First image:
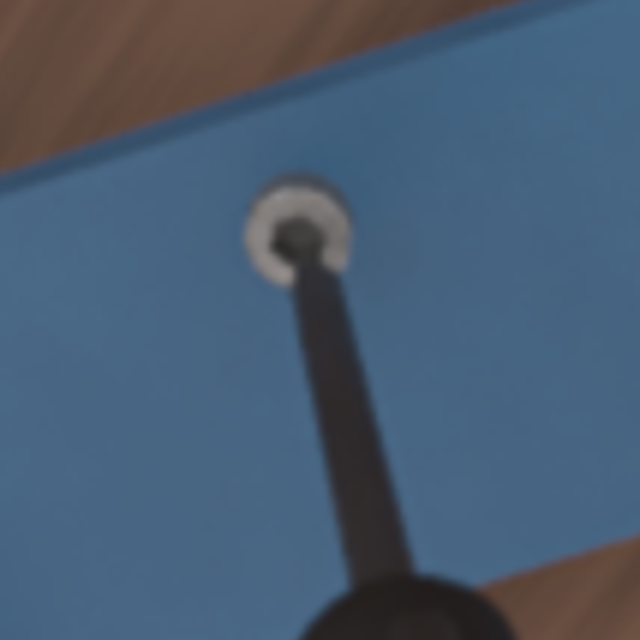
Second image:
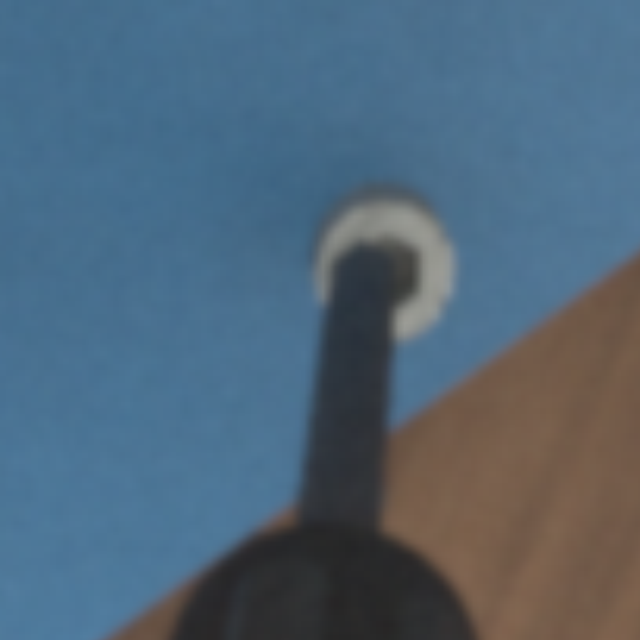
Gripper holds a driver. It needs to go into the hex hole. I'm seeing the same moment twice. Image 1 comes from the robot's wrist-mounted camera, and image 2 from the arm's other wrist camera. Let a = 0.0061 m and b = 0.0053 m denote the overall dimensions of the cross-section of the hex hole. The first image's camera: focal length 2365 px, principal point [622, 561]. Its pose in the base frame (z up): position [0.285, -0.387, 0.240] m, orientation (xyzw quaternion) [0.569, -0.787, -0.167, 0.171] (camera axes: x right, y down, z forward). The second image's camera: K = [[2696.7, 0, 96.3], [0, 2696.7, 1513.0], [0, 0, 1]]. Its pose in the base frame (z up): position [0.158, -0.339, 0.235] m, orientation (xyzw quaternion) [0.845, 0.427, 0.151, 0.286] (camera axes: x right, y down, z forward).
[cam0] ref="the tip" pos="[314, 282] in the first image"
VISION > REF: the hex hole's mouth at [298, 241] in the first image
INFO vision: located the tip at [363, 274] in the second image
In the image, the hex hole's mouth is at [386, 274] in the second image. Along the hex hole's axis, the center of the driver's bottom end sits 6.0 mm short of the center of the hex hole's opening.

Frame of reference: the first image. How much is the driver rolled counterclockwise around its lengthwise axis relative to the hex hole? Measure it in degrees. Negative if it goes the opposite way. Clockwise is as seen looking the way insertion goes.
+2

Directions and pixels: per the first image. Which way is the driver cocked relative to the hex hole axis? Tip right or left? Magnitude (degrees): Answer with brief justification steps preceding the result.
Tip at [314, 282]
50 mm back along its center line: [367, 510]
If it were straight, that would be at [291, 509]
The difference has a component of 75.2 px right
At about 12.76 px/mm, that's 75.2 / 12.76 = 5.9 mm
Its back end leans asin(5.9 / 50) = 7° that way, so its tip points left
So: 7° left

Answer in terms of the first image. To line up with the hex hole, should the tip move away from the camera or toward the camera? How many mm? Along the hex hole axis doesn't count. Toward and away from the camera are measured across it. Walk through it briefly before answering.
The first image: tip at [314, 282], hex hole at [298, 241]
The second image: tip at [363, 274], hex hole at [386, 274]
Let g be the gap along the axis, d the offset away from the first image's camera, and s the offset to the right in the first image
s ≈ 2.1 mm
In the first image it looks 3.7 mm out along the axis: 0.34 g + 0.94 d - 0.01 s = 3.7
In the second image it looks -0.7 mm out along the axis: 0.25 g - 0.93 d - 0.27 s = -0.7
Solving: g = 6.1 mm, d = 1.8 mm
So: 1.8 mm toward

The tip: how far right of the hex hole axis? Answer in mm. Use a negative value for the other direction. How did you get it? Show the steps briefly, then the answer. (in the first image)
Tip at [314, 282], hex hole at [298, 241]
Gap along the axis ≈ 6.0 mm
Pushed straight in, it lands at [316, 261]
Its miss has a component of 20.9 px right
Scale that way ≈ 10.16 px/mm
Offset = 20.9 / 10.16 = 2.1 mm
So: +2.1
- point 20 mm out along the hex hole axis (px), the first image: [288, 316]
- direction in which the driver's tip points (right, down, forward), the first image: [-0.20, -0.46, 0.87]
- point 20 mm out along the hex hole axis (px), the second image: [413, 345]
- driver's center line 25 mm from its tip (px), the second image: [353, 378]
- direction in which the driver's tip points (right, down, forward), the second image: [0.10, -0.63, 0.77]
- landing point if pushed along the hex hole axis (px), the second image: [356, 254]

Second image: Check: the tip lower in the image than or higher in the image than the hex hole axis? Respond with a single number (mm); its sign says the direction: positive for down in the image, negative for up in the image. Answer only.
-1.4

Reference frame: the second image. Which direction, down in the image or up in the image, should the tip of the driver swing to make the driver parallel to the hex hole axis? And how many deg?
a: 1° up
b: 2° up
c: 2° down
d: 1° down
c

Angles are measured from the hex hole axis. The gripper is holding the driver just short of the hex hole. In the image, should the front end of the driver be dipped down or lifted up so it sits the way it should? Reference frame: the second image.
down

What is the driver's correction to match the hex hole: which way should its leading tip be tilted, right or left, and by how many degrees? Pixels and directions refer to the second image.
Left, 7 degrees

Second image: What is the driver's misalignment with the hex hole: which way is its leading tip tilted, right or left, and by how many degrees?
Right, 7 degrees
